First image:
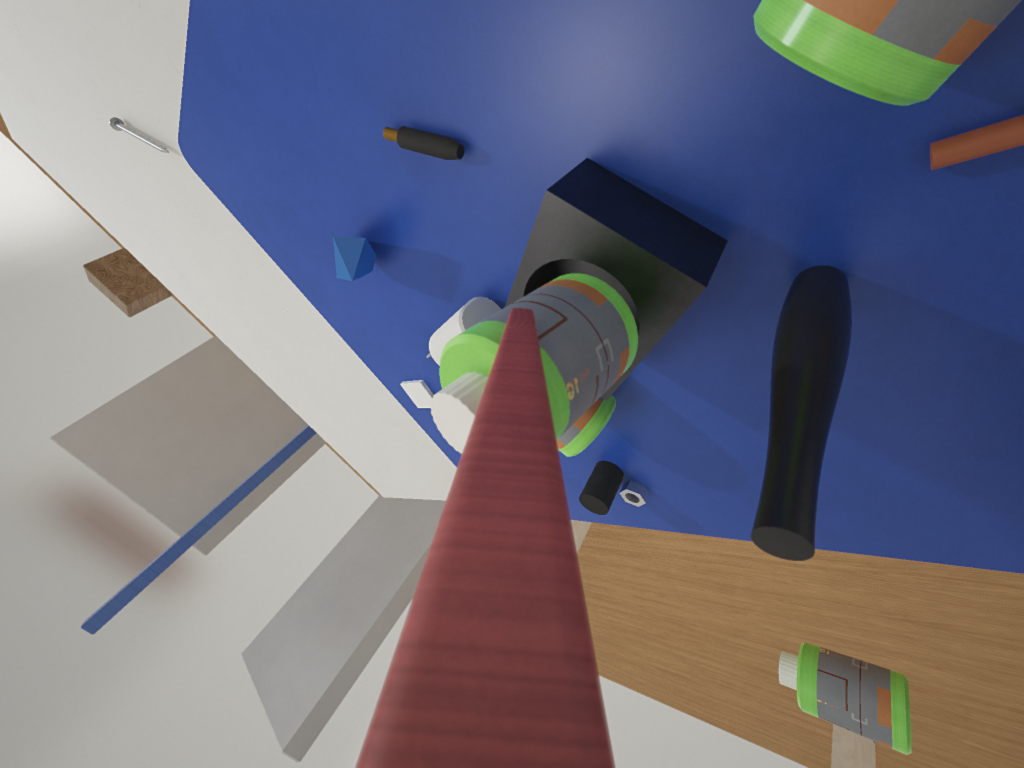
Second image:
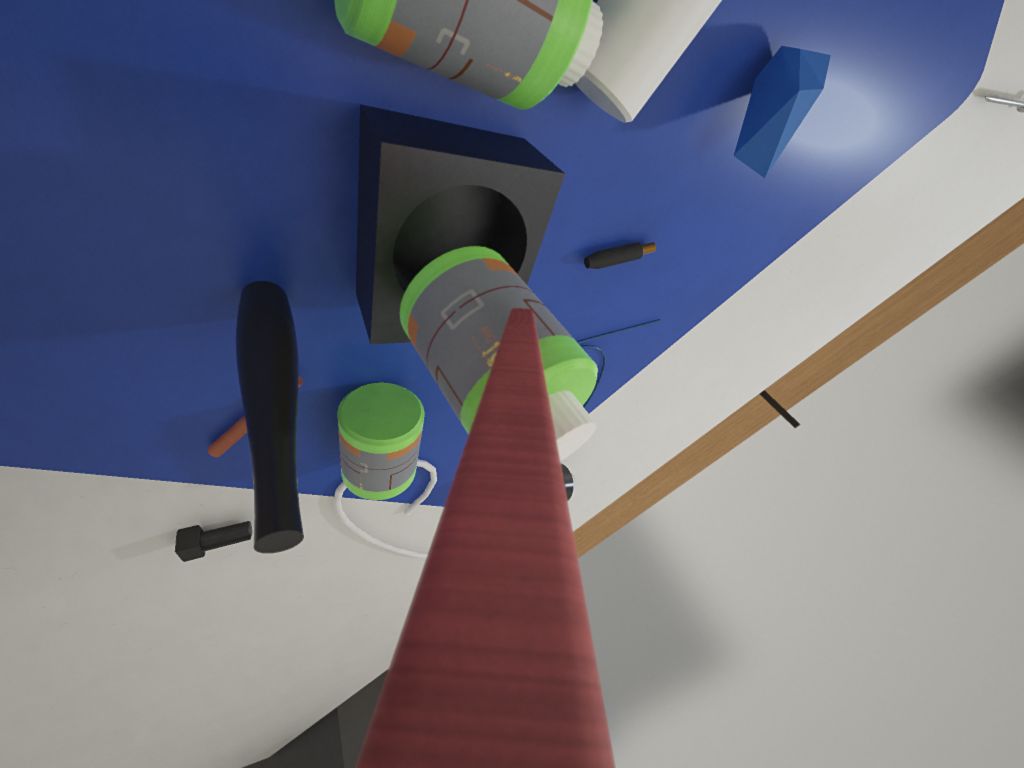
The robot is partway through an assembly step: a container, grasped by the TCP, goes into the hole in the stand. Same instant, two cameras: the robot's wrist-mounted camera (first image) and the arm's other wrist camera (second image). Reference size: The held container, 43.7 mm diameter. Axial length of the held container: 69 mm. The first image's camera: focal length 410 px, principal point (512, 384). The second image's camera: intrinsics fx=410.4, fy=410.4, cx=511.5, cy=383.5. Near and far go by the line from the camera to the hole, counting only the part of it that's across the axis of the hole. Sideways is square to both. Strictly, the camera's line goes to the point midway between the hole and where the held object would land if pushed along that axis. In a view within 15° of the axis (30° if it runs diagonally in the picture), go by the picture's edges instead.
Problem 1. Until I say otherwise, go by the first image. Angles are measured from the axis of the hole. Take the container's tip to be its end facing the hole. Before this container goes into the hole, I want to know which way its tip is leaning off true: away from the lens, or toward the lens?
Away from the lens
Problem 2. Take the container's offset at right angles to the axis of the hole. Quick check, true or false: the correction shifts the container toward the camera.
False
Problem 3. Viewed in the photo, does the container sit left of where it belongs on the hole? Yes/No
No
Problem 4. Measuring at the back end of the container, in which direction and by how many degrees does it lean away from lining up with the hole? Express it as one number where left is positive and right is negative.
+11°
